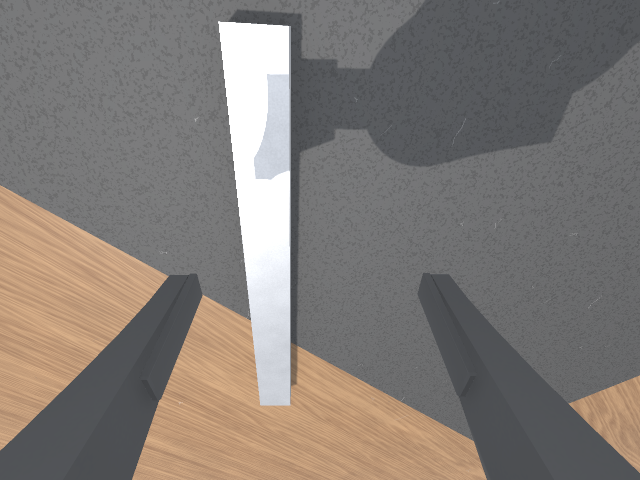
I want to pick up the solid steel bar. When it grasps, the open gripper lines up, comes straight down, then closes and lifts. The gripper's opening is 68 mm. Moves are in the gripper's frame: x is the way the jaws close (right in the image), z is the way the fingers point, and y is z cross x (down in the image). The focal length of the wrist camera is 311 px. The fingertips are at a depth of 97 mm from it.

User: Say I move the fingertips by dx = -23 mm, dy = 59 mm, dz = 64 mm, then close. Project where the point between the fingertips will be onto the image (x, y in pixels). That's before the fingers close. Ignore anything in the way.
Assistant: (272, 283)

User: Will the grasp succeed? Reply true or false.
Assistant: true
